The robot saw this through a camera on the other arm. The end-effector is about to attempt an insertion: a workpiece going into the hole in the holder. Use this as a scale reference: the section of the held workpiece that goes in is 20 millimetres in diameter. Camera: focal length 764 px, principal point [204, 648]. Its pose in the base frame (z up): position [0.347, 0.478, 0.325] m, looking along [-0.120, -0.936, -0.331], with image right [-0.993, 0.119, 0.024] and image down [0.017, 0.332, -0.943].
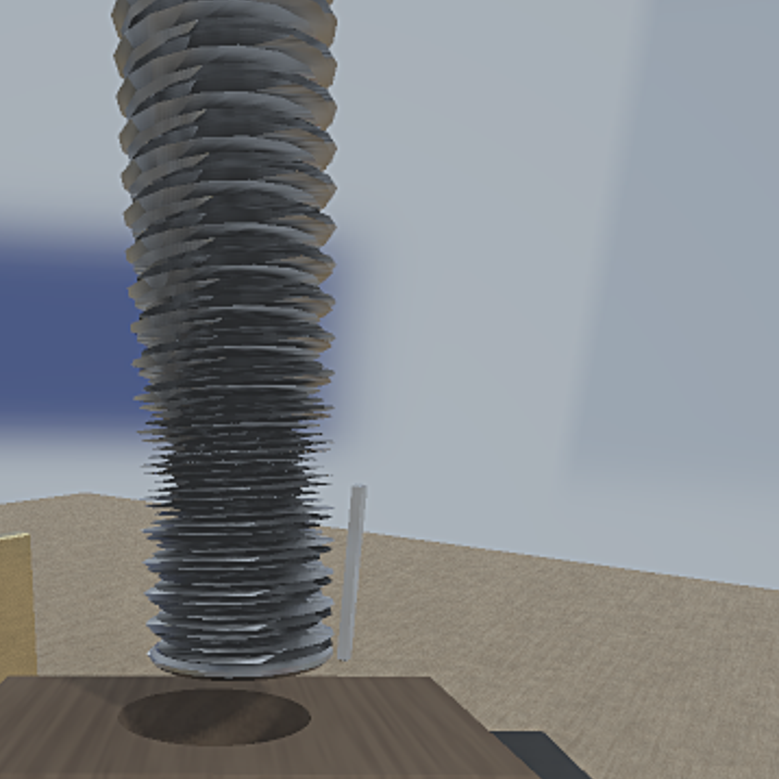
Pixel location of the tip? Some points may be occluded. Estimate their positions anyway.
[240, 658]
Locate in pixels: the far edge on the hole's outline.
[215, 688]
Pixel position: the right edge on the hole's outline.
[310, 714]
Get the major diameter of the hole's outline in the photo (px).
193 px
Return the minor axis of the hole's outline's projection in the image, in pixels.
57 px
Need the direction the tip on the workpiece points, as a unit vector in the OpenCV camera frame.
[0.04, 0.97, 0.23]
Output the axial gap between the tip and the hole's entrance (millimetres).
6.0 mm
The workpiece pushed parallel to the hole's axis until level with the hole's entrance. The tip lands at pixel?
[240, 712]
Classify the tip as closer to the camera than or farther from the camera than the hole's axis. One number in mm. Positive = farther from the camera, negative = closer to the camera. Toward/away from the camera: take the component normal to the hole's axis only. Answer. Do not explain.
0.5
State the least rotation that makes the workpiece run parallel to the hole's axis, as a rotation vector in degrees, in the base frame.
[1, -2, 0]
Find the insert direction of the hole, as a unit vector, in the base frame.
[-0.01, 0.13, -0.99]
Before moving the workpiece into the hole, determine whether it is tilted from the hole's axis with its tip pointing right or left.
right
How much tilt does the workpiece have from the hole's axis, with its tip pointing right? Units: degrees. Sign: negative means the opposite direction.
2
